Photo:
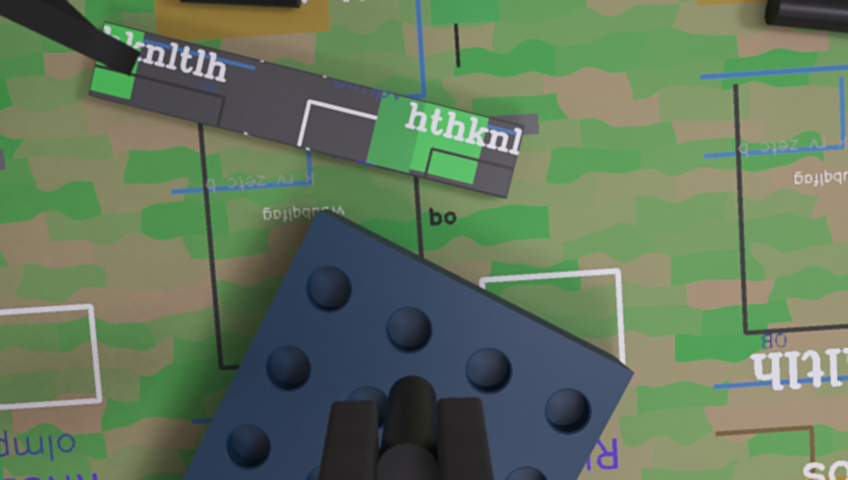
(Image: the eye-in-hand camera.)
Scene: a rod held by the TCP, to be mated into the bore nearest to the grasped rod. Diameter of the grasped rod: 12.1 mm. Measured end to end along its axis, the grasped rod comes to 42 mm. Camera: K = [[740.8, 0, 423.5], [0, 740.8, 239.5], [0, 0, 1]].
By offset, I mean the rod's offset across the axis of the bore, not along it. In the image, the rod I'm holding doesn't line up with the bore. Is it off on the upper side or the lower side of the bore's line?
lower
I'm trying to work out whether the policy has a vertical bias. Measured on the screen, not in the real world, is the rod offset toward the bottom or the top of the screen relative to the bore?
Bottom
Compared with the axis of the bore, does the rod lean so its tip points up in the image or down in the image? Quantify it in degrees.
4° up
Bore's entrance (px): (408, 330)
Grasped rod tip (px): (412, 398)
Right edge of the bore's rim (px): (430, 330)
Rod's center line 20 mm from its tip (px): (410, 429)
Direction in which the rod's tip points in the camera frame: [0.01, -0.13, 0.99]
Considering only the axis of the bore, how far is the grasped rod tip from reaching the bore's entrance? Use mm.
Unclear from nearly end-on: about 61 to 87 mm. A side view would settle it.
